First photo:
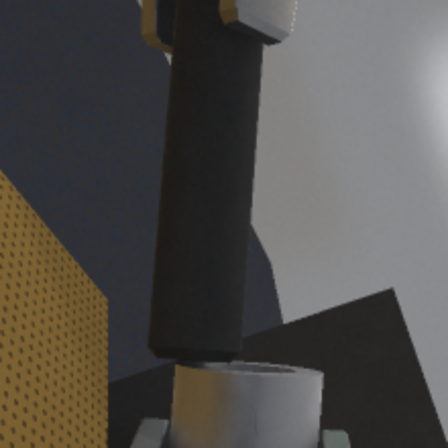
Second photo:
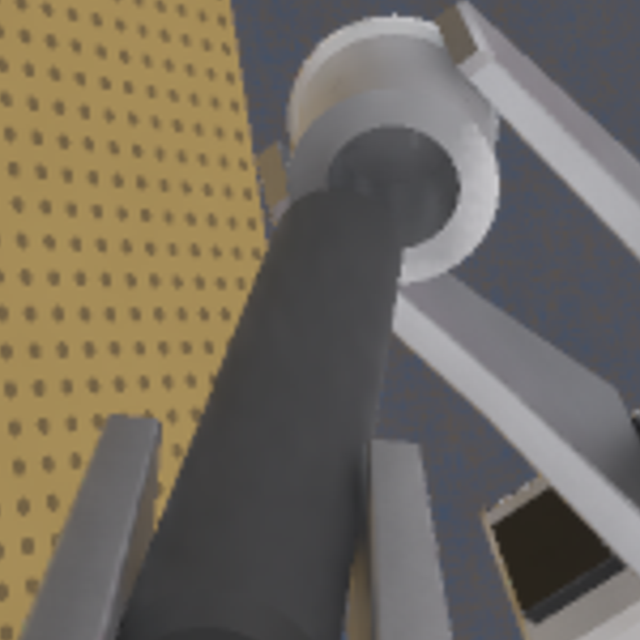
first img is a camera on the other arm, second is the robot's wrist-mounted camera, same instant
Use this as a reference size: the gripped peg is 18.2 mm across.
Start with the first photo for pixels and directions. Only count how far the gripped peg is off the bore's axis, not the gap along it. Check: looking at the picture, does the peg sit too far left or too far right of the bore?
Too far left
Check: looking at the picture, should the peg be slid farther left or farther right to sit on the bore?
Farther right
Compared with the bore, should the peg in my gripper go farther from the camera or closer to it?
It should go farther from the camera.
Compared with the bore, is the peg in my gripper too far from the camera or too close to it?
It's too close to the camera.
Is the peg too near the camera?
Yes
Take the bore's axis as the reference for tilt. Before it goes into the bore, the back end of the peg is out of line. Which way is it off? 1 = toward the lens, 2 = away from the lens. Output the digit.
2
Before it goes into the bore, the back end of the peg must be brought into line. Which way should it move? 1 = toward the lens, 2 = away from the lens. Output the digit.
1
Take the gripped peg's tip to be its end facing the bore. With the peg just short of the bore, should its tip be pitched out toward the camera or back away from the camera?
Back away from the camera
